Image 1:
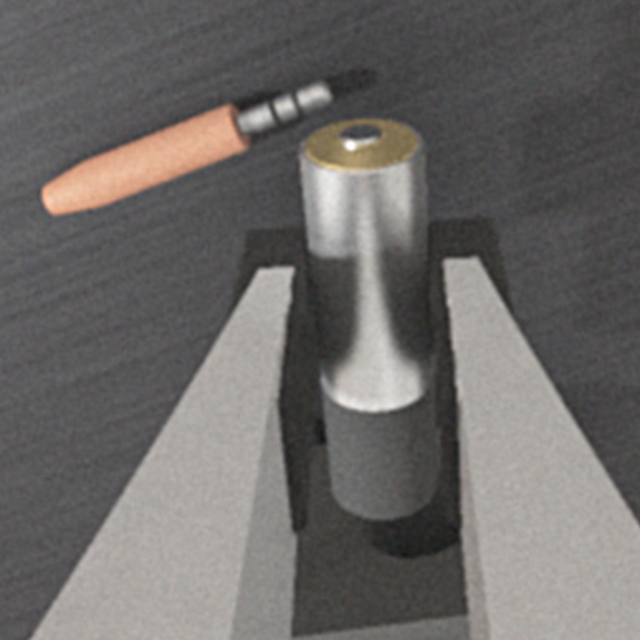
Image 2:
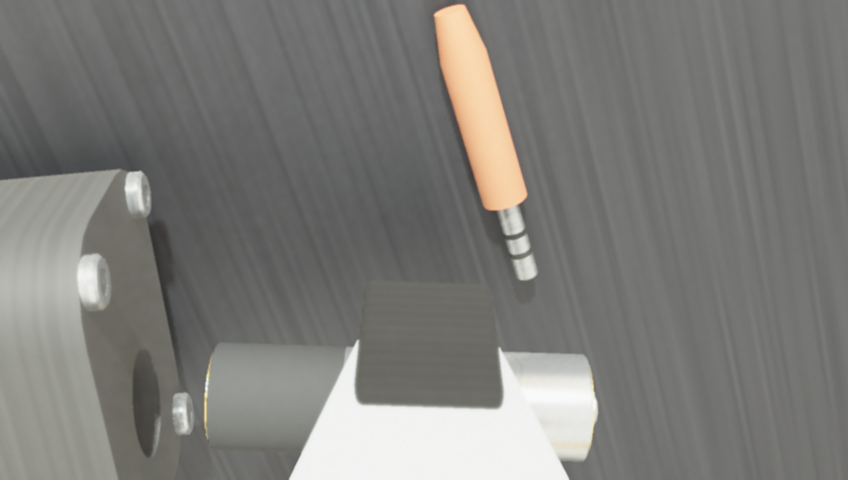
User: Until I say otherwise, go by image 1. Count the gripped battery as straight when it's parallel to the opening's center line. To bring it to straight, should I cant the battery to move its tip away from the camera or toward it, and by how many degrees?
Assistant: Tip toward the camera, 5°

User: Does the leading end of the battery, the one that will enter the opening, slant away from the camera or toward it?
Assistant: away

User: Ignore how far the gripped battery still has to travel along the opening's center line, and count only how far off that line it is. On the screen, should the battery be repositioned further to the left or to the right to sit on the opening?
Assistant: It should be repositioned further to the right.

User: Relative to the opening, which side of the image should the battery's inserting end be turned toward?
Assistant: Right

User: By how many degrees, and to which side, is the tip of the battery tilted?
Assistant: 6° to the left

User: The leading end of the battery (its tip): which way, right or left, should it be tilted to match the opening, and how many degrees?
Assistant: Right, 6°

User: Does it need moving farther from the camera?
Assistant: Yes.
